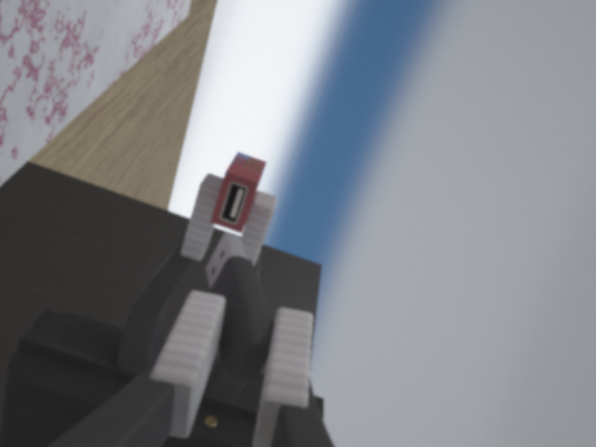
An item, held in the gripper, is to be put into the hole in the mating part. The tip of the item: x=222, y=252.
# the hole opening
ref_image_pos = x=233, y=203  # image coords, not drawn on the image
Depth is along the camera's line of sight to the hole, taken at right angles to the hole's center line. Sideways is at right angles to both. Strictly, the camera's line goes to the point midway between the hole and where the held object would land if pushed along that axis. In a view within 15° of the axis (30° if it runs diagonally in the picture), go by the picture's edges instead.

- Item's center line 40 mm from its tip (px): x=252, y=361
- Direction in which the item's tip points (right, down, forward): [-0.26, -0.55, 0.79]
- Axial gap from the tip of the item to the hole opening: 31 mm
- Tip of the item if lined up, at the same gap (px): x=213, y=245
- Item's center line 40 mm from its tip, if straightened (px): x=183, y=344
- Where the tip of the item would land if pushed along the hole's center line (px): x=241, y=209
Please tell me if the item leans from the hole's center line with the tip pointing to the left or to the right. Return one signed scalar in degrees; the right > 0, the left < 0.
-20
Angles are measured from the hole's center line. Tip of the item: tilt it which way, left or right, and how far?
20° to the right
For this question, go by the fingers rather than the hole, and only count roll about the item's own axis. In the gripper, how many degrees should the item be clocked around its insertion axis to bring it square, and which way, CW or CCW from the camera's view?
19° CCW
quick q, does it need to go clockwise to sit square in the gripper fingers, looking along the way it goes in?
no
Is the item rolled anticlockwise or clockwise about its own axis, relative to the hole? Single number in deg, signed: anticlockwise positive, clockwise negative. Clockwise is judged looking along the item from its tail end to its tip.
-9
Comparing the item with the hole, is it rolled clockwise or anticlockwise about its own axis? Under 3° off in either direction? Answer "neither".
Clockwise
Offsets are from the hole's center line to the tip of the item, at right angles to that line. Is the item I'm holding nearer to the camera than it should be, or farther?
It's farther than it should be.
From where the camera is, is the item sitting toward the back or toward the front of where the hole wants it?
back
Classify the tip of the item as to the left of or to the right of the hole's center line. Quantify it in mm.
Right, 3 mm
